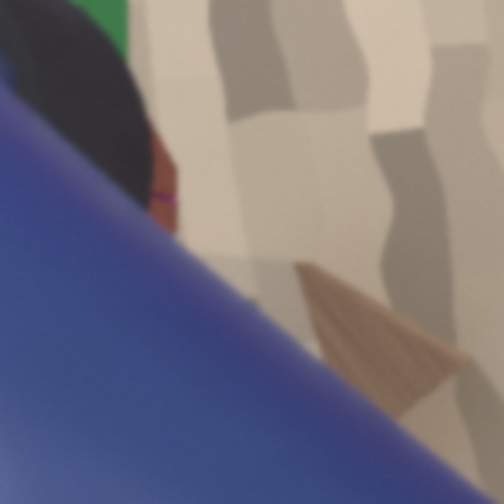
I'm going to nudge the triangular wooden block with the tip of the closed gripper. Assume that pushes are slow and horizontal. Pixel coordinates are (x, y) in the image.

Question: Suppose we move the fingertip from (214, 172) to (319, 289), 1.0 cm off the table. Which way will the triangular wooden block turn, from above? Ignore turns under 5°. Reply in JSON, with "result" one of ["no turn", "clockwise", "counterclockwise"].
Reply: {"result": "no turn"}
